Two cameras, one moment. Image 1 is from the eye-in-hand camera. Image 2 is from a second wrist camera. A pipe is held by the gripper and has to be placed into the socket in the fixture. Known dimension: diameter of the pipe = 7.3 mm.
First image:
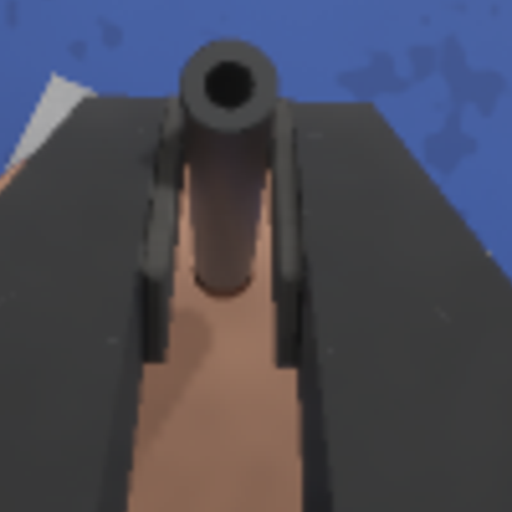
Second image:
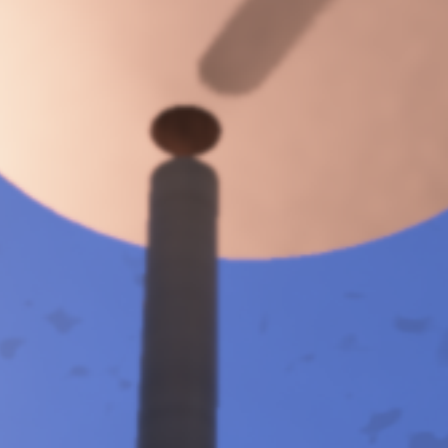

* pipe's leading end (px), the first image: (223, 261)
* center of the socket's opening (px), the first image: (223, 270)
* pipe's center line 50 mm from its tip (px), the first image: (227, 154)
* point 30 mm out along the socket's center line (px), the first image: (225, 222)
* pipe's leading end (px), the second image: (184, 181)
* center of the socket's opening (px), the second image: (185, 131)
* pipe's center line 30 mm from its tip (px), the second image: (177, 421)
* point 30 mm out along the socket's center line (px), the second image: (179, 354)
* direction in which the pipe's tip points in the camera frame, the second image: [0.04, -0.81, 0.59]
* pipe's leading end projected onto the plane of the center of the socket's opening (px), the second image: (185, 130)
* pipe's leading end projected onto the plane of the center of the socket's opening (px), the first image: (223, 271)
